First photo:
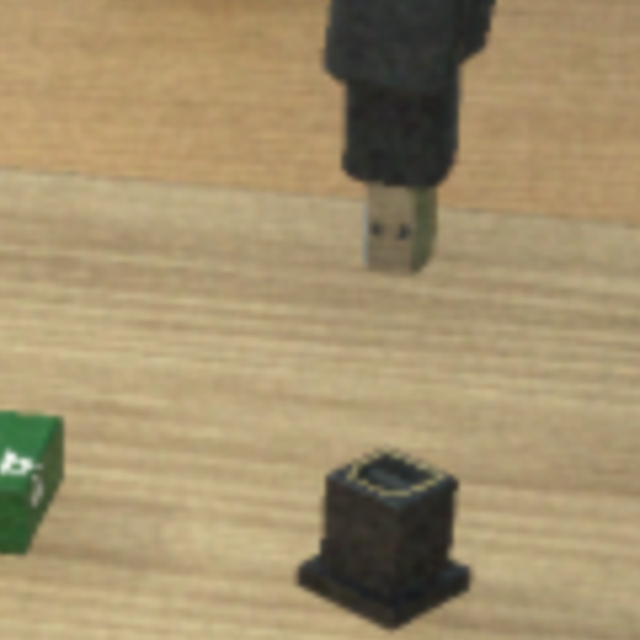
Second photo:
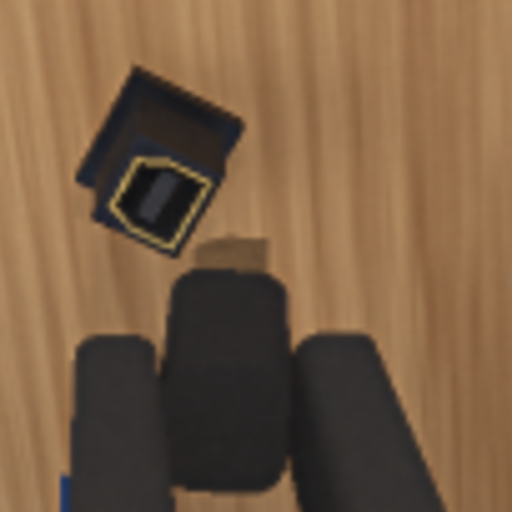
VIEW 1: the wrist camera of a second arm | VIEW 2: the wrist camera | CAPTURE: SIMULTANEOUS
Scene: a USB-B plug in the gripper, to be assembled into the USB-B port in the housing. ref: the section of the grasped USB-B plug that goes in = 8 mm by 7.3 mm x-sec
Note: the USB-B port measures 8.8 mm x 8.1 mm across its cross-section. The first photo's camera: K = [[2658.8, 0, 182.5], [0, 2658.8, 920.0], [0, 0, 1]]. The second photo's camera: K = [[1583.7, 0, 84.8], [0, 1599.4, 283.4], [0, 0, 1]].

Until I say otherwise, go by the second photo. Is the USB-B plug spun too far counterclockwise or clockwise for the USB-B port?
Counterclockwise

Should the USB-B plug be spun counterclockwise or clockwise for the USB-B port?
Clockwise
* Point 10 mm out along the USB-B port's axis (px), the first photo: (397, 401)
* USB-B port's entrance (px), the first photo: (392, 474)
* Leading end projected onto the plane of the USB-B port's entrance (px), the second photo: (223, 175)
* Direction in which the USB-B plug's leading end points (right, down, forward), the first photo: [0.01, 0.77, 0.64]
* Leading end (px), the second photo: (229, 272)
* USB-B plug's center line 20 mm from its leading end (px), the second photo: (225, 368)
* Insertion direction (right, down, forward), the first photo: [-0.02, 0.80, 0.60]
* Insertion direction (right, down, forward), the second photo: [0.05, -0.46, 0.89]
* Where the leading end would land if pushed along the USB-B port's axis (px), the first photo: (382, 444)
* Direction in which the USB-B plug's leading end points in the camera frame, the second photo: [0.10, -0.44, 0.89]
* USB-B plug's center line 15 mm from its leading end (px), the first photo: (400, 143)
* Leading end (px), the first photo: (395, 262)

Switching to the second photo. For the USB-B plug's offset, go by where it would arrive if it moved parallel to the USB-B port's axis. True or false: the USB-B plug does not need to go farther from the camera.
False

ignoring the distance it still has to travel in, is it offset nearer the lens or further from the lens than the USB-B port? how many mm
nearer the lens, 3 mm
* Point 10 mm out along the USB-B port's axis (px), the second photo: (156, 237)
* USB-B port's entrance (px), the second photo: (157, 199)

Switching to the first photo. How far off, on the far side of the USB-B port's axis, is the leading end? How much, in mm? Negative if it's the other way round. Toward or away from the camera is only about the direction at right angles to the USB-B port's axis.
8

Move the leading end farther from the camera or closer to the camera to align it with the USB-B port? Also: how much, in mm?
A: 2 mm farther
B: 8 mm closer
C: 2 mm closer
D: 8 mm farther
B
